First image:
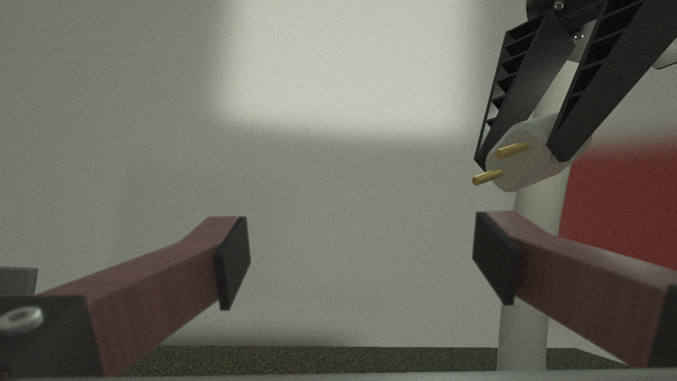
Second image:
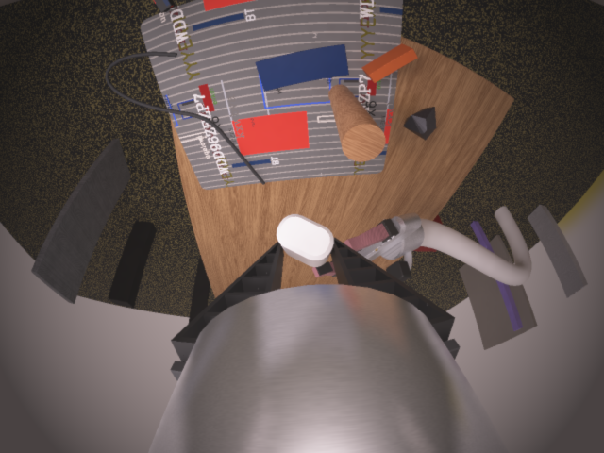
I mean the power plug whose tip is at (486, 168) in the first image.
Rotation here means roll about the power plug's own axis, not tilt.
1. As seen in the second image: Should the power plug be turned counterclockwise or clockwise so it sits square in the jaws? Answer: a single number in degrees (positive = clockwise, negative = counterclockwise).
-31
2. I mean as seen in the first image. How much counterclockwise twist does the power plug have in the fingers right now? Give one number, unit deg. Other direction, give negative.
31
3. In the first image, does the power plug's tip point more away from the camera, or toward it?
toward
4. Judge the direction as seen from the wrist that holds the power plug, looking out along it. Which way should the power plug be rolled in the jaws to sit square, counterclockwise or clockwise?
counterclockwise
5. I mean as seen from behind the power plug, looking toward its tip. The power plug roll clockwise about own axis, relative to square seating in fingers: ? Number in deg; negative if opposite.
31
